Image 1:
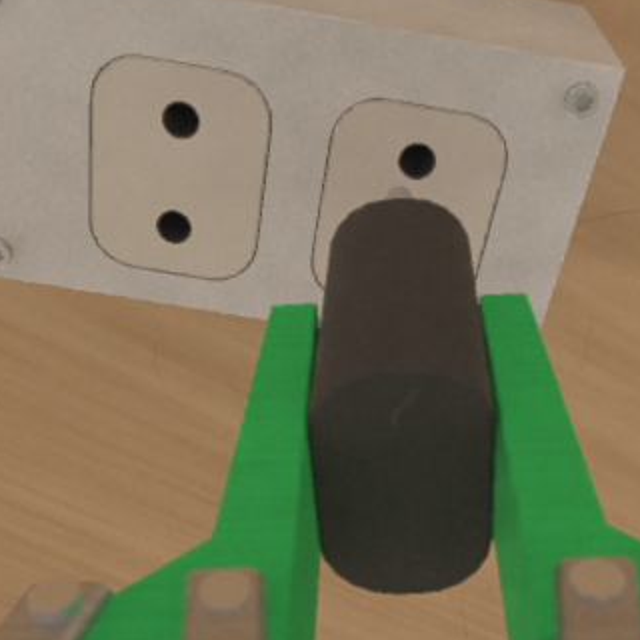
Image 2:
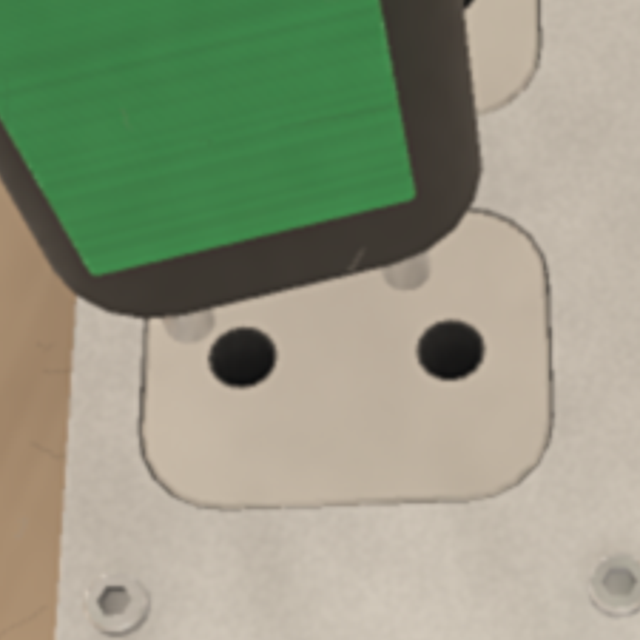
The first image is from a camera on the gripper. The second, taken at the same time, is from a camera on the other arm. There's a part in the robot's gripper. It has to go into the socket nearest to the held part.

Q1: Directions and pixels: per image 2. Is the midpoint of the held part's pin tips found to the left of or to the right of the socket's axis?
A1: left
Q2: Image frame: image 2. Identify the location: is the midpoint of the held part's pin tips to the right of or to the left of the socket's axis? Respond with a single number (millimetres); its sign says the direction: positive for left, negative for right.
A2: 2
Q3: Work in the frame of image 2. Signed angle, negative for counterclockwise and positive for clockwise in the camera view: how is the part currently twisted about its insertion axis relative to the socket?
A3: -13.3°
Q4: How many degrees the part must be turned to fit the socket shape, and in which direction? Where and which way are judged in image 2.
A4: 13.3° clockwise
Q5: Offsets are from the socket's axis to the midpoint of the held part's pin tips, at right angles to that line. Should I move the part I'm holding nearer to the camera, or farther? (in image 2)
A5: I should move it nearer.
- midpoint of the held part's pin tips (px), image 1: x=400, y=252
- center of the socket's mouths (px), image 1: x=405, y=214
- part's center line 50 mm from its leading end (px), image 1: x=402, y=422
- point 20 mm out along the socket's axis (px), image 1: x=407, y=265
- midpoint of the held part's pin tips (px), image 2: x=299, y=297
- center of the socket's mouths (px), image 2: x=346, y=353
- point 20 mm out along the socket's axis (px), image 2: x=311, y=236
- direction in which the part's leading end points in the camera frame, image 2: [0.00, 0.31, 0.95]
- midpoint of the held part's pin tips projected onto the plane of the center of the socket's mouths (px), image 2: x=317, y=350
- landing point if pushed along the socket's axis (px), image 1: x=400, y=228
